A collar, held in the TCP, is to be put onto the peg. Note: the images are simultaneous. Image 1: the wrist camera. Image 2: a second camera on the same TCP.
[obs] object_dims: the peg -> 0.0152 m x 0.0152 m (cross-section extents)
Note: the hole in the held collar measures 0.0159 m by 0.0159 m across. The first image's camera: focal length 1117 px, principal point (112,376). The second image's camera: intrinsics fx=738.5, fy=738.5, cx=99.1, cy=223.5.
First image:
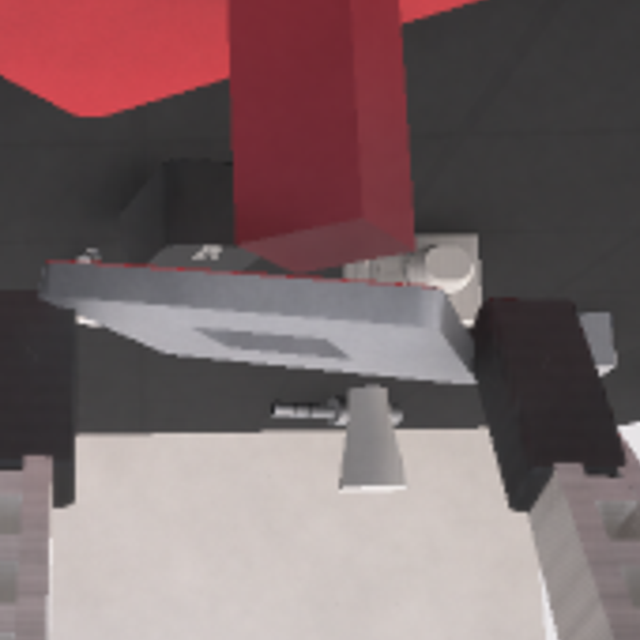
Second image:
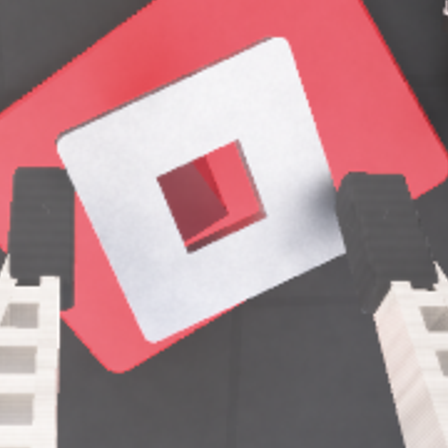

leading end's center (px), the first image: (278,309)
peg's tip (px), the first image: (327,248)
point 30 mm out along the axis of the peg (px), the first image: (340,512)
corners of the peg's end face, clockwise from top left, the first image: (235,244), (362,218), (415,251), (296,273)
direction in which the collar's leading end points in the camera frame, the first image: [0.15, -0.99, 0.08]
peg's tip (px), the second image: (174,206)
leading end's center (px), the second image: (206,191)
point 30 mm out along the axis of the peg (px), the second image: (192,280)
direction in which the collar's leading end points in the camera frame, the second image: [-0.16, -0.30, 0.94]
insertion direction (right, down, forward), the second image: [0.00, -0.40, 0.91]
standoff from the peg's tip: 5.9 mm
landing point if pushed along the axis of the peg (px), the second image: (202,180)
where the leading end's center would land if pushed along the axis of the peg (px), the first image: (276,262)
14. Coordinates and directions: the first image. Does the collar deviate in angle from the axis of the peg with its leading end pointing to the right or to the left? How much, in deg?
10° right
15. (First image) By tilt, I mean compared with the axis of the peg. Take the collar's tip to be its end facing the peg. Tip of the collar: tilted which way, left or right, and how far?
10° to the right
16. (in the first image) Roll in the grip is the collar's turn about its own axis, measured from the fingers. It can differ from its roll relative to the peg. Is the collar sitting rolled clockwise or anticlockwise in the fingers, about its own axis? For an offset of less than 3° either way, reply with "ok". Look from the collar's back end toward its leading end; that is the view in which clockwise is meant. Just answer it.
anticlockwise
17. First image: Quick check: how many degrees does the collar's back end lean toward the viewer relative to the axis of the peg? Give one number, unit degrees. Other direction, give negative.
-4
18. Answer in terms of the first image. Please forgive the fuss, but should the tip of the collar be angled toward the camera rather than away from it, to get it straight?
No
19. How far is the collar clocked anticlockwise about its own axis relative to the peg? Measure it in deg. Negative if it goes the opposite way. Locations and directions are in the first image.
-13
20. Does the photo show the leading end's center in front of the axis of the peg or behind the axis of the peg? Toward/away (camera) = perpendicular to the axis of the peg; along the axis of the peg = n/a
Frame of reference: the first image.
behind
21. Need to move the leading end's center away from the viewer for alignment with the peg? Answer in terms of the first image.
no
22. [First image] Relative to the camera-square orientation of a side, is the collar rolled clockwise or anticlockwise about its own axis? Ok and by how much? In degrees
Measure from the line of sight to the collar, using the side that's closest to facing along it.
16° anticlockwise
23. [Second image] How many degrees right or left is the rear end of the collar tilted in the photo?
11° right.
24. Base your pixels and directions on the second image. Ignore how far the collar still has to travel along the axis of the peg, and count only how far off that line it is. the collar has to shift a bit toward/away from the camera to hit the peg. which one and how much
away, 3.6 mm
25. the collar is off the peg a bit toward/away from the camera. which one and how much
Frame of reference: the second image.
toward, 3.6 mm
